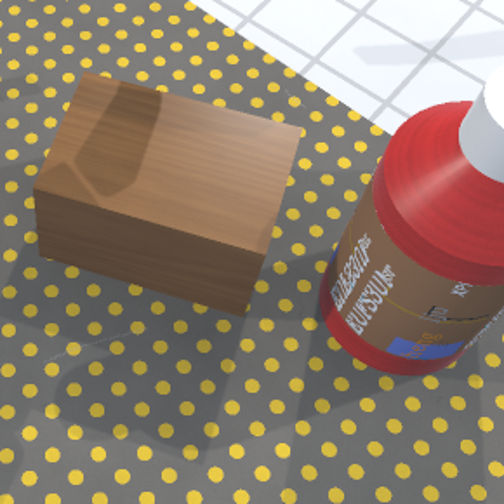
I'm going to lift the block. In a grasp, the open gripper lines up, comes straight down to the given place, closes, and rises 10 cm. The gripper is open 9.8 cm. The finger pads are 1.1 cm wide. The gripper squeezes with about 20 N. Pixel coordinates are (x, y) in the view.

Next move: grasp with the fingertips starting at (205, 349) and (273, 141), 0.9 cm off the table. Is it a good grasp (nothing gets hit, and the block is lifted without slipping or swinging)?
Yes
